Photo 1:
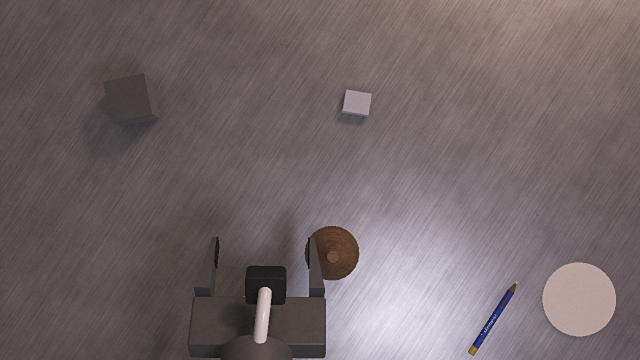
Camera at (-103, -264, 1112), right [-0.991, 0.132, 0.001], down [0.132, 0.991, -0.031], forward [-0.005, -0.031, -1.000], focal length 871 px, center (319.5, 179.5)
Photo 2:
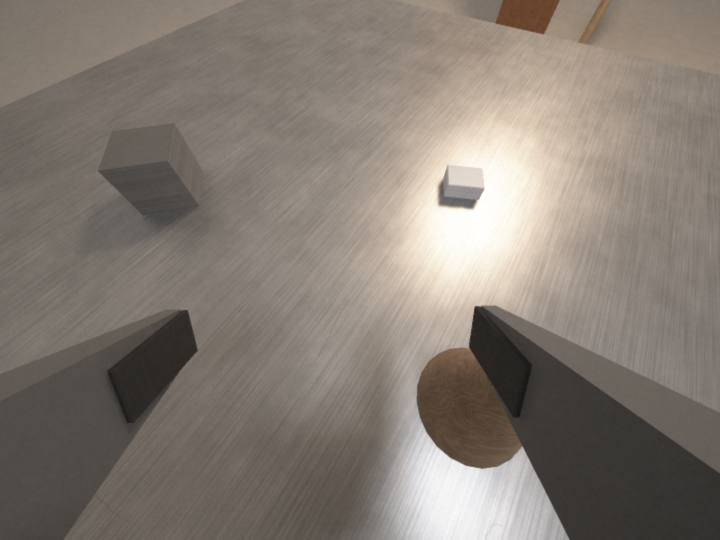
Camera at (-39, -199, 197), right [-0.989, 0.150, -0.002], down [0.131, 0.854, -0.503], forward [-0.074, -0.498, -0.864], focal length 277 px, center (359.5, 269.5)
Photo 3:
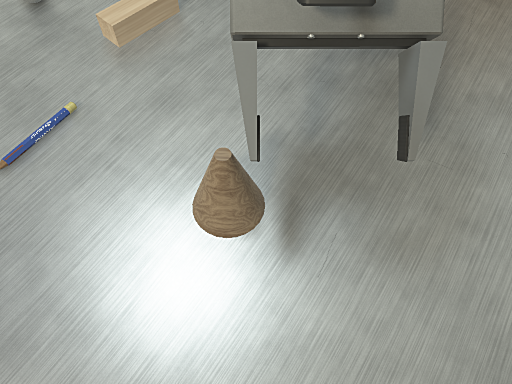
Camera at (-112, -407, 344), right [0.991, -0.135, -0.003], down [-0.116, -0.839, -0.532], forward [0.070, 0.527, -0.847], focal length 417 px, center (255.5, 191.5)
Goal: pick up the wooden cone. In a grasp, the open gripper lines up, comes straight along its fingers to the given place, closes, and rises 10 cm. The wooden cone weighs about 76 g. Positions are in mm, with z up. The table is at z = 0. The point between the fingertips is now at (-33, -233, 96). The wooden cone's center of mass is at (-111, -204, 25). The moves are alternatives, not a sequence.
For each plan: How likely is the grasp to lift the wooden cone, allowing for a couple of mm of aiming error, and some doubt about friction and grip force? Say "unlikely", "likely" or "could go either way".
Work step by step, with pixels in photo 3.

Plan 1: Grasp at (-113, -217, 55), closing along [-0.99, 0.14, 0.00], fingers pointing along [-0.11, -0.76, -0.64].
Open fingertips: (161, 185) and (287, 185)
Their height above the table: 55 mm
Way in: clear.
The fingers overlap it by 31 mm from their tips.
Width at the pads: 32 mm
Once gripped, the pads press on it about 25° from head-on.
Weight: about 76 g
Center of mass: (227, 191)
The pads can hold that.
Answer: likely

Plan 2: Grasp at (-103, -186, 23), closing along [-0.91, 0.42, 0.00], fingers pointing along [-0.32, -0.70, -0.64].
Open fingertips: (182, 162) and (288, 189)
Their height above the table: 23 mm
Way in: clear.
The fingers overlap it by 10 mm from their tips.
They meet a corner or a slope.
That's too steep for friction to hold.
Answer: unlikely

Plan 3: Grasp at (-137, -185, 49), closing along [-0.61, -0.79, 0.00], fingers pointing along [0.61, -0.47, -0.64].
Open fingertips: (157, 206) and (225, 122)
Their height above the table: 49 mm
Way in: clear.
Between the pads: nothing. They close 11 mm short of it.
Answer: unlikely

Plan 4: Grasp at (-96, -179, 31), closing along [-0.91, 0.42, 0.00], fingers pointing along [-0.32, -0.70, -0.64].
Open fingertips: (188, 150) and (294, 176)
Their height above the table: 31 mm
Way in: clear.
Between the pads: nothing. They close 2 mm short of it.
Answer: unlikely
